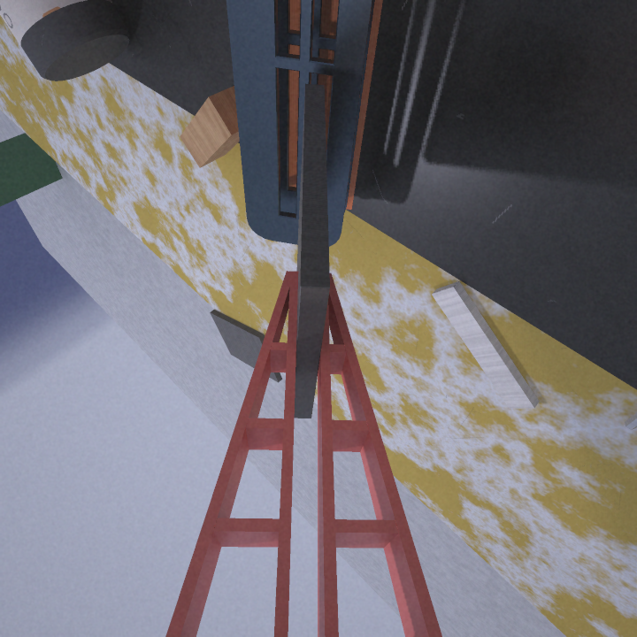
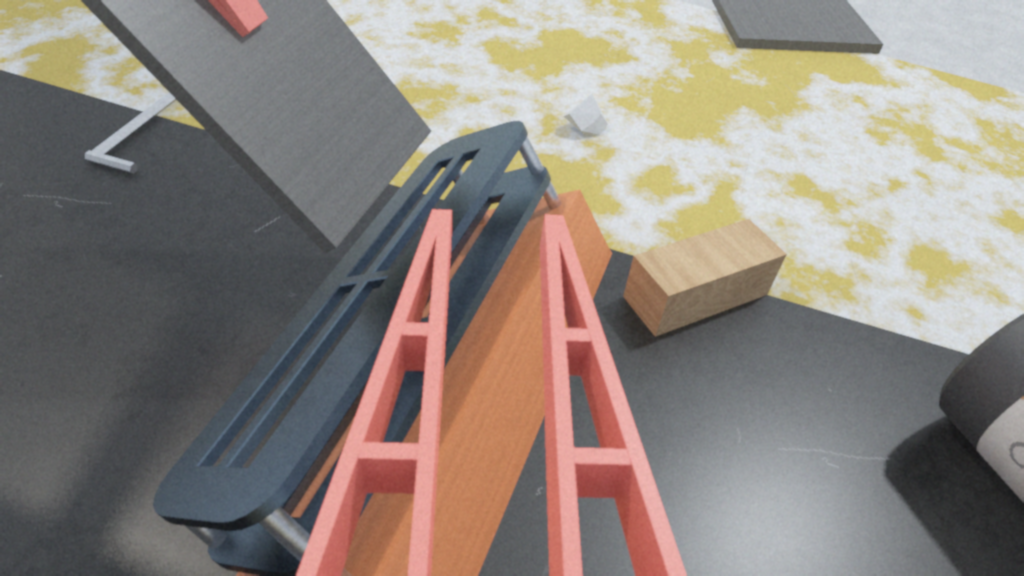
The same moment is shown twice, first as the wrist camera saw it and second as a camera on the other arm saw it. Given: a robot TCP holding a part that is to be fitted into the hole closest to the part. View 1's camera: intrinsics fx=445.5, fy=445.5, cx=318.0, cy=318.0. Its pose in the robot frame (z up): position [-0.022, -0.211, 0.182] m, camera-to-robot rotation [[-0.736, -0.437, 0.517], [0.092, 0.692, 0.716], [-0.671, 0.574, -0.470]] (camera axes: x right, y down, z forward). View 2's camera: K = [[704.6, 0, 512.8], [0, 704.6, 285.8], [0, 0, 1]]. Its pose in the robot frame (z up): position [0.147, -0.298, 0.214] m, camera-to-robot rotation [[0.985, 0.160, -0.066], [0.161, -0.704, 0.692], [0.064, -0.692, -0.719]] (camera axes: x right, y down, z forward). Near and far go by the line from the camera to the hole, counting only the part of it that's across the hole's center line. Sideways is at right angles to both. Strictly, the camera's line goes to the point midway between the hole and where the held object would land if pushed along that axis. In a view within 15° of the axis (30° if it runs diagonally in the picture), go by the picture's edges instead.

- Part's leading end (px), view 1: (309, 169)
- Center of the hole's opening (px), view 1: (316, 158)
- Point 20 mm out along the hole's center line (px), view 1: (306, 190)
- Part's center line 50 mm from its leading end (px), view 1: (308, 268)
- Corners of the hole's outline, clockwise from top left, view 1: (309, 73), (332, 76), (320, 222), (304, 219)
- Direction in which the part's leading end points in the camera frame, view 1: [-0.01, -0.80, 0.60]
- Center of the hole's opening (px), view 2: (404, 211)
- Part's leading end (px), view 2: (383, 187)
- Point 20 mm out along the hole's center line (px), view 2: (370, 159)
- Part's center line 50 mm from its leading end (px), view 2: (264, 52)
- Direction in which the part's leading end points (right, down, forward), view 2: [0.59, 0.70, 0.40]
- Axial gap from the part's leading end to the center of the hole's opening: 11.3 mm
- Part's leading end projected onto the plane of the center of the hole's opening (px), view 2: (402, 216)
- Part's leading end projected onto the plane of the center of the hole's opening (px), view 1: (314, 152)

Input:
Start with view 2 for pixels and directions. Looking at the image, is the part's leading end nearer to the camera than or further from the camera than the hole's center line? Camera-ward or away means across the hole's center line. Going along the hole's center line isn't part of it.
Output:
Nearer

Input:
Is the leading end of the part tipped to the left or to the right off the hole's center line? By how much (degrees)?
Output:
Right, 8°

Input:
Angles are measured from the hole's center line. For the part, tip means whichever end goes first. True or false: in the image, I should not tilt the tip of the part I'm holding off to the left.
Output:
False

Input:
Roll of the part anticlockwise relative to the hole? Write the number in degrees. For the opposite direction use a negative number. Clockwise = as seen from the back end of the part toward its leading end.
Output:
-1

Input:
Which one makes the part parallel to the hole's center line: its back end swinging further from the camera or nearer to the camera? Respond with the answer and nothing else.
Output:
Nearer

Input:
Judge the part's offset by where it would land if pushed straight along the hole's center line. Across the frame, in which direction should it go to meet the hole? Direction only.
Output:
right
